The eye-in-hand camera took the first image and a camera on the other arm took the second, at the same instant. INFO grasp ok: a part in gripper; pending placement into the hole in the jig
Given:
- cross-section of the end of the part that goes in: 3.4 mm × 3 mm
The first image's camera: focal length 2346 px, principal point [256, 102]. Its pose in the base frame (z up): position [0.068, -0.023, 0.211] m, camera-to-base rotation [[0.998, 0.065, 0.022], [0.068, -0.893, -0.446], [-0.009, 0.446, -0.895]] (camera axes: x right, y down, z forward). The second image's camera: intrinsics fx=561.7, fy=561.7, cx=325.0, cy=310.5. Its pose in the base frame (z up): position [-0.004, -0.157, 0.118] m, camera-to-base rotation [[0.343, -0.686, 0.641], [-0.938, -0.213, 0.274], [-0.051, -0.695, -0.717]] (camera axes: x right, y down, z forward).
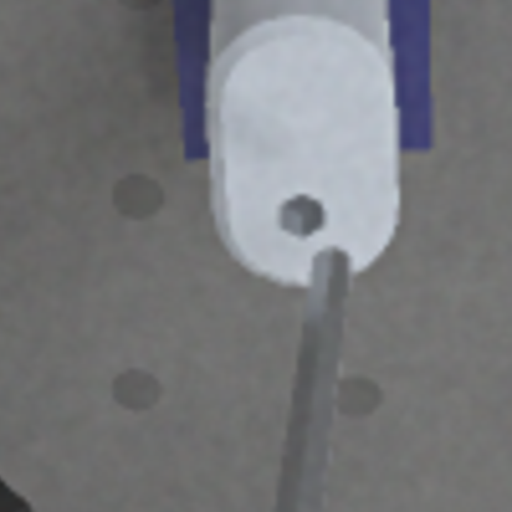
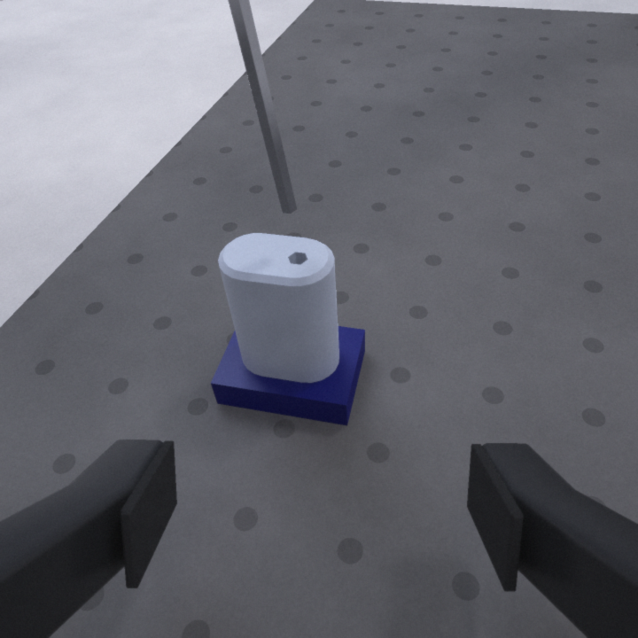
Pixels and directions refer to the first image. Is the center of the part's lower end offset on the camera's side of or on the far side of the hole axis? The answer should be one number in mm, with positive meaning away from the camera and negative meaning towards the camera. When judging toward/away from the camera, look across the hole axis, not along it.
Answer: -1.5

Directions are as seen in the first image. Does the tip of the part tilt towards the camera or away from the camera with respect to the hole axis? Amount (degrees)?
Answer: 4° away

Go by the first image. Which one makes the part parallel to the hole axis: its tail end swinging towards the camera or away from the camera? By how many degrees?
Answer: 4° away

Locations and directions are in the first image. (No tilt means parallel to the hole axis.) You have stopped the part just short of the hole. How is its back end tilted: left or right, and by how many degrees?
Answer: Left, 4°

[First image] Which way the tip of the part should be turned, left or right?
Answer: It should be turned to the left.

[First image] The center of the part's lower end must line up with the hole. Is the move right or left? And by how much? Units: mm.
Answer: 2.4 mm left

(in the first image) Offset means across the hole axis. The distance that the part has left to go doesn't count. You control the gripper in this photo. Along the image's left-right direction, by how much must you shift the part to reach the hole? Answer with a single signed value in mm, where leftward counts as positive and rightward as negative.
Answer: +2.4 mm

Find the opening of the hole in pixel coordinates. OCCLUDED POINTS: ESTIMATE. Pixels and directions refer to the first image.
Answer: [301, 216]

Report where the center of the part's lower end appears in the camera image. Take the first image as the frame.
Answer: [332, 263]

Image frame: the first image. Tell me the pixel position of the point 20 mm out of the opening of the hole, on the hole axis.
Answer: [303, 346]

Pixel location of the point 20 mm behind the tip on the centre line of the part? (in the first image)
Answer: [315, 389]

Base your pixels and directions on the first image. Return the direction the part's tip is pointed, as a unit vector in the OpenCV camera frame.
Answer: [0.09, -0.38, 0.92]

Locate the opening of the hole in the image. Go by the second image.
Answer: [297, 258]

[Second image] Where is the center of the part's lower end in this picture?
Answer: [289, 209]

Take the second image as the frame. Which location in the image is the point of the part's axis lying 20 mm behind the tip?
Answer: [267, 118]

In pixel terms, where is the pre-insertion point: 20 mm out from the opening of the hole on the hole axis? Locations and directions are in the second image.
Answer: [288, 175]

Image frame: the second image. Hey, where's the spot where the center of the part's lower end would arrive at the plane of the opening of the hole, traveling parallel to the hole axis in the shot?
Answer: [294, 250]

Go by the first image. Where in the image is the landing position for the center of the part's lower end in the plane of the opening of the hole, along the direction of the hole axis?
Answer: [330, 199]

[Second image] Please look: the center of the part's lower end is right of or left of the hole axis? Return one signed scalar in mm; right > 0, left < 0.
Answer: -0.6

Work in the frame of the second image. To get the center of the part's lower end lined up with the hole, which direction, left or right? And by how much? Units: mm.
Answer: 0.6 mm right
